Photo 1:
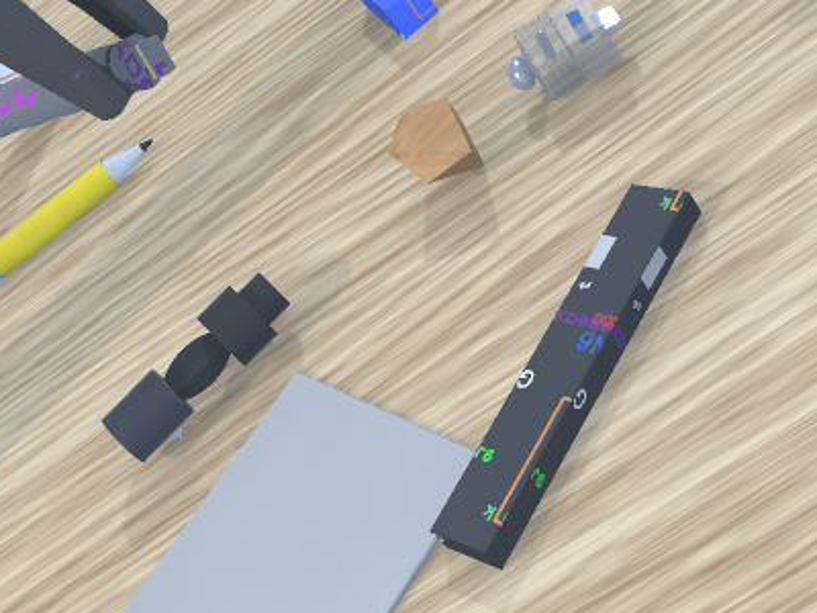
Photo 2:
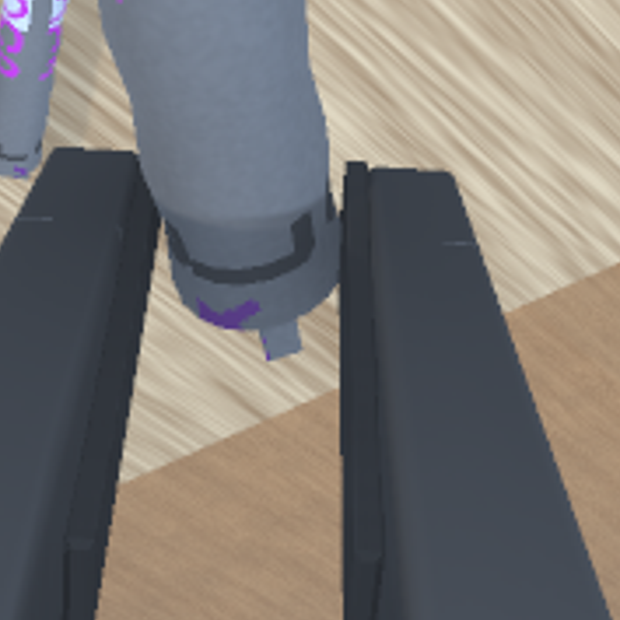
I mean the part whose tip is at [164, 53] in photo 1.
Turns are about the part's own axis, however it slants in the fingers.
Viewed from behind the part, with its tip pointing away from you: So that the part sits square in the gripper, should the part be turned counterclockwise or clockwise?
Clockwise

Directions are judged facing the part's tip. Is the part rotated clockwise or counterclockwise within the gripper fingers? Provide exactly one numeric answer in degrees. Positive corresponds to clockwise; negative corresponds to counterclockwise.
17

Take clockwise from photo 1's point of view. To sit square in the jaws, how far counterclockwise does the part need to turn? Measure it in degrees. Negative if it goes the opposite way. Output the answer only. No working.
17
